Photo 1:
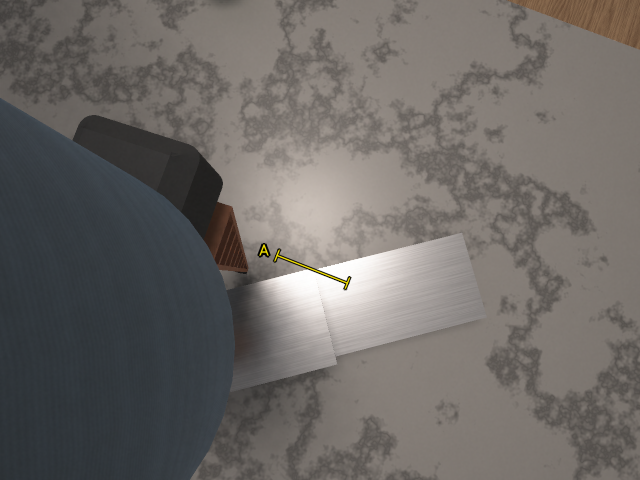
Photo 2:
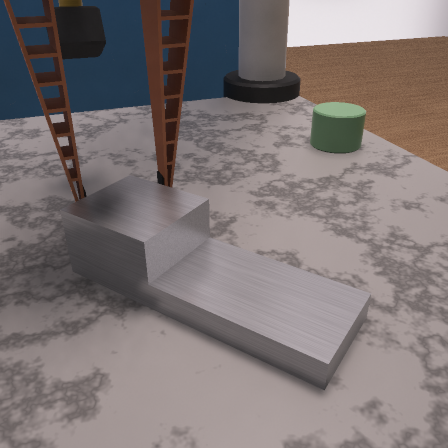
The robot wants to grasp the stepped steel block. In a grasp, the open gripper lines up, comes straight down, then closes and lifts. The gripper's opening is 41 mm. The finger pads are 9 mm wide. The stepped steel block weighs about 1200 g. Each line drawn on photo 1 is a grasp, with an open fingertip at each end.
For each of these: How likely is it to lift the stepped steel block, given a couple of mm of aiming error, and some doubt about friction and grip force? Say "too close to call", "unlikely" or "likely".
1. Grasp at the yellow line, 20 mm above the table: unlikely
